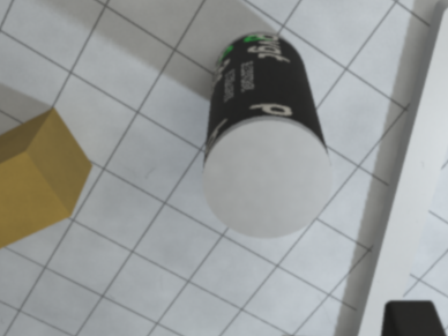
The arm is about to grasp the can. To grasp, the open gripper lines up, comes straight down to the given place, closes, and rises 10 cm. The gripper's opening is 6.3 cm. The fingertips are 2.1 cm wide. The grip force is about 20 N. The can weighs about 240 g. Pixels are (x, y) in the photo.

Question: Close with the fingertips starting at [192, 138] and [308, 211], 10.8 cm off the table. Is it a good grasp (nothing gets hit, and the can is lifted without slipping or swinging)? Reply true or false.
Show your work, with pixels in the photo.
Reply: Way in: clear.
The fingers overlap it by 2.6 cm from their tips.
Width at the pads: 5.2 cm
Once gripped, the pads press on it about 5° from head-on.
Weight: about 240 g
Center of mass: [262, 122], 1.1 cm horizontally from the middle of where it's gripped
The pads can hold that.
Answer: true
